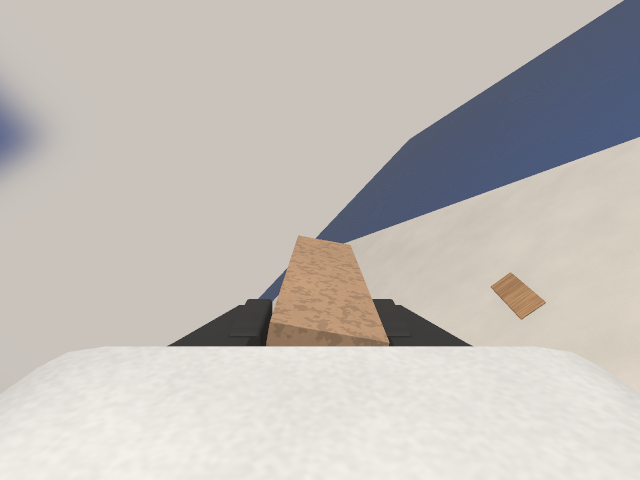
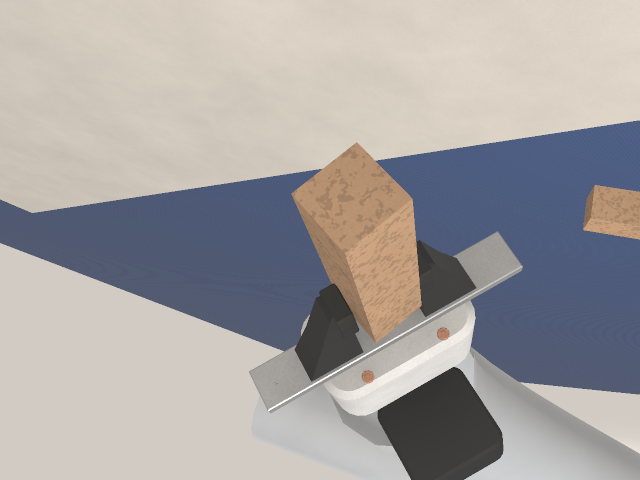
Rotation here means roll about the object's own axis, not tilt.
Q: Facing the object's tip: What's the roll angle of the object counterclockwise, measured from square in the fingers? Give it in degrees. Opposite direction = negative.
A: 10
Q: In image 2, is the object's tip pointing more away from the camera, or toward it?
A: Toward
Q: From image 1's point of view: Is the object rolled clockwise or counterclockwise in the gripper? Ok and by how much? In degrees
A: Clockwise, 10°
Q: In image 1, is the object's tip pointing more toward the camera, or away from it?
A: Away
